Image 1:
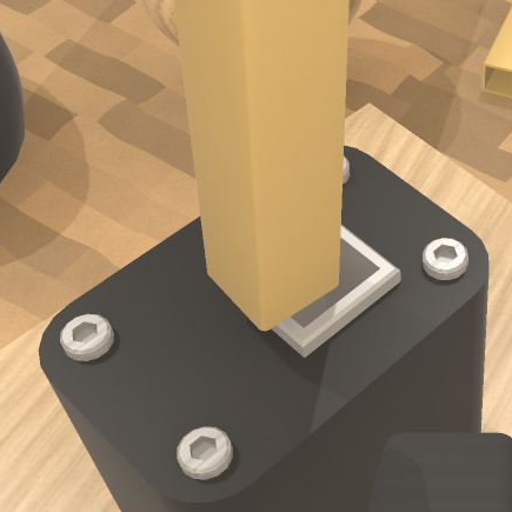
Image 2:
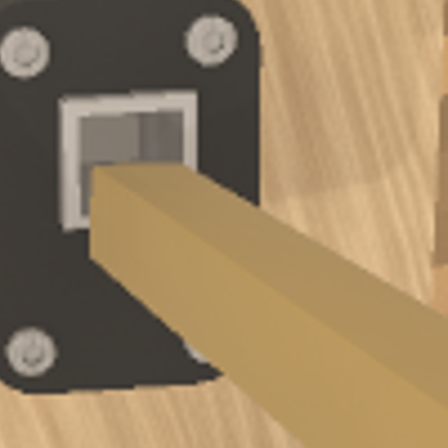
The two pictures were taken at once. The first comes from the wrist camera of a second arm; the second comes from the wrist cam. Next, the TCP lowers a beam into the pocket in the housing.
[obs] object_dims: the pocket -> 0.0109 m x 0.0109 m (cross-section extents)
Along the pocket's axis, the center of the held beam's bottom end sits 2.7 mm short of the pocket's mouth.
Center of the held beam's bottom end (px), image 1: [273, 277]
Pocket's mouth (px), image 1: [308, 269]
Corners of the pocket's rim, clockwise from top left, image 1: [236, 270], [313, 215], [380, 268], [303, 328]
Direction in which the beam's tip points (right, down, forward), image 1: [-0.15, 0.61, 0.78]
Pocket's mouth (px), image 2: [131, 163]
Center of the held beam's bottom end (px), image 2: [137, 211]
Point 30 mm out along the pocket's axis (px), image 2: [212, 255]
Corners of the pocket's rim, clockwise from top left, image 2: [78, 116], [183, 109], [183, 209], [79, 216]
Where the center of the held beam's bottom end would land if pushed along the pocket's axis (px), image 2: [131, 203]
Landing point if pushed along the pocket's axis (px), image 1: [276, 292]
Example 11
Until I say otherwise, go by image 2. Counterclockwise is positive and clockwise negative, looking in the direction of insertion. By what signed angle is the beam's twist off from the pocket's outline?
-3°
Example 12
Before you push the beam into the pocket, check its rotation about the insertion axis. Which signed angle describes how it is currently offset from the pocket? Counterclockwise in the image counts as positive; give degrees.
-3°
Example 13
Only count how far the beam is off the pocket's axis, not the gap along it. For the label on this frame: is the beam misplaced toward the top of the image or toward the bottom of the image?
Bottom
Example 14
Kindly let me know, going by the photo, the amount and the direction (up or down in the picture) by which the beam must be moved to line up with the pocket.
Up, 4.4 mm
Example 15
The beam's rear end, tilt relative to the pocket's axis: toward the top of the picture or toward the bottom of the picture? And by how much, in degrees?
4° up
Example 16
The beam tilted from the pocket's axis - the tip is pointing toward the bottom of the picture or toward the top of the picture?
Down
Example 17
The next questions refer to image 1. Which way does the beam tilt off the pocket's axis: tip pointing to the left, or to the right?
Left
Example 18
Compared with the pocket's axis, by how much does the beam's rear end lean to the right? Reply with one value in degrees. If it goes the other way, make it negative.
6
